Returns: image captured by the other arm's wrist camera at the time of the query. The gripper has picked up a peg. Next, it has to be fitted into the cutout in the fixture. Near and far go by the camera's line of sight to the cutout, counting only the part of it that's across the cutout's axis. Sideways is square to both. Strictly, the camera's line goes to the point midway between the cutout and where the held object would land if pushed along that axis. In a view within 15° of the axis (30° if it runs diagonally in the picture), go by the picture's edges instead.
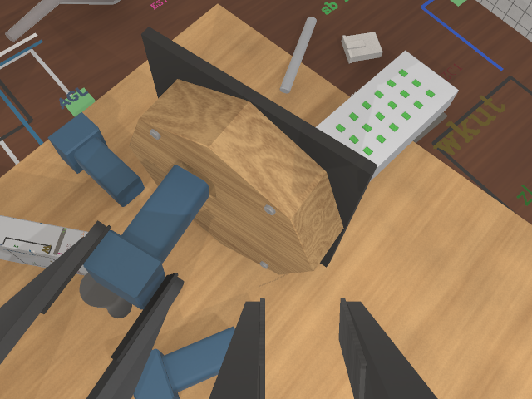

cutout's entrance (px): [198, 181]
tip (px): [191, 181]
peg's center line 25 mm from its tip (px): [158, 228]
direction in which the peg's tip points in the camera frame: [0.50, -0.78, 0.39]
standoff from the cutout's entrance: 3.7 mm
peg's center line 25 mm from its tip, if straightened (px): [153, 225]
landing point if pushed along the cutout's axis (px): [196, 175]
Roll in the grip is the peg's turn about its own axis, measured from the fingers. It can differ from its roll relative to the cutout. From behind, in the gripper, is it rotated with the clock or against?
against
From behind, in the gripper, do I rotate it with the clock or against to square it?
with
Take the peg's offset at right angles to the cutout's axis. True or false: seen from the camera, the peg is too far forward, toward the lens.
True
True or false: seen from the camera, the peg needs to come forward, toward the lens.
False
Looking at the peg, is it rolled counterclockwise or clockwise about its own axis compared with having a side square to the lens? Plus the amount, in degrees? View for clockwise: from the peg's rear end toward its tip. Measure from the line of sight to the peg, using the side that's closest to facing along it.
16 degrees counterclockwise
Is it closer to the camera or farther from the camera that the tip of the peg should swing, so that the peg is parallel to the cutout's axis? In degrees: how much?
3 degrees closer
